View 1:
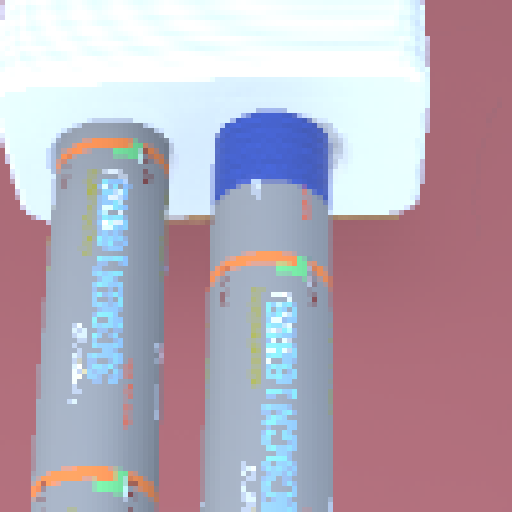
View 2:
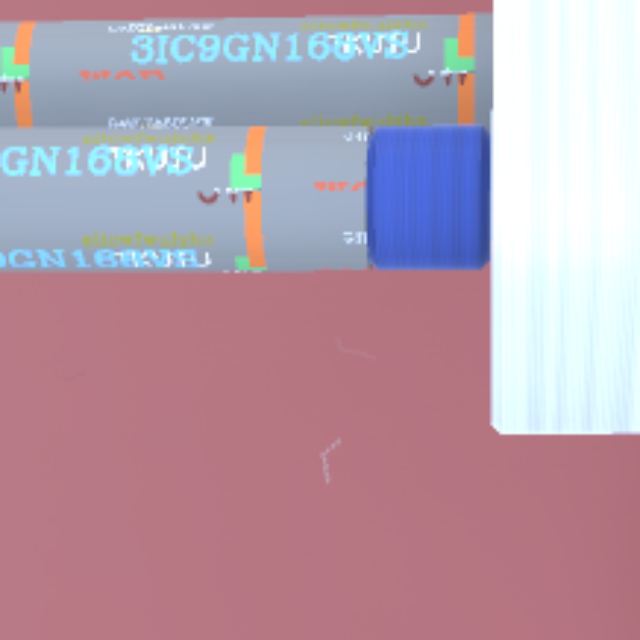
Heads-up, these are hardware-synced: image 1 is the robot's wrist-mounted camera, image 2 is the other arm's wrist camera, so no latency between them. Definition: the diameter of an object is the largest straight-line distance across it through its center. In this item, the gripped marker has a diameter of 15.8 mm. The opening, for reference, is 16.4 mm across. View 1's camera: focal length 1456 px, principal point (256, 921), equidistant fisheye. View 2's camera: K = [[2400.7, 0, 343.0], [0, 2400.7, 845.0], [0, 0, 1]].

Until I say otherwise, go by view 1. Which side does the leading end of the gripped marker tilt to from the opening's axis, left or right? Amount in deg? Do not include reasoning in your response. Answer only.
Right, 1 degree
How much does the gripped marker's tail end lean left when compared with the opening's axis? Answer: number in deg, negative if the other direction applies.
+1
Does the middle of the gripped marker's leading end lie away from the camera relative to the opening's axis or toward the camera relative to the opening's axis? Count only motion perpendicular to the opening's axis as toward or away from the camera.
Toward
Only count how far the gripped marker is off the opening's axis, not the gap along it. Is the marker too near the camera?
Yes
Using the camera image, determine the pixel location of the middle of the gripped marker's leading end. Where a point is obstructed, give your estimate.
(272, 141)
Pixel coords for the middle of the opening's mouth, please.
(284, 155)
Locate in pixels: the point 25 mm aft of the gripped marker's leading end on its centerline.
(270, 285)
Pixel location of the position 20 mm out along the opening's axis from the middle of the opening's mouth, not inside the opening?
(285, 267)
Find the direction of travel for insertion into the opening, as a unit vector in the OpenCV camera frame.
[0.00, -0.99, 0.17]
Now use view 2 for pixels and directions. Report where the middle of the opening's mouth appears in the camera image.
(492, 230)
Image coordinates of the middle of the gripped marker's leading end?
(490, 198)
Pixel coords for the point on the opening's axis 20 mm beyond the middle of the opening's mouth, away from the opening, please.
(316, 232)
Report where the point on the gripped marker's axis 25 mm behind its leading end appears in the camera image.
(268, 199)
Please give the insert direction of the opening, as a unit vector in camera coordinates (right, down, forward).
[1.00, 0.01, -0.07]
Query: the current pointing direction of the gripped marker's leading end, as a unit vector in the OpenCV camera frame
[1.00, 0.02, -0.08]
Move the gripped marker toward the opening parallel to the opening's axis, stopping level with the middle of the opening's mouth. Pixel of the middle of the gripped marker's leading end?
(492, 198)
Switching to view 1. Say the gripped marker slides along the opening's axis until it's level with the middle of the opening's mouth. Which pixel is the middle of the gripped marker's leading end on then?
(272, 140)
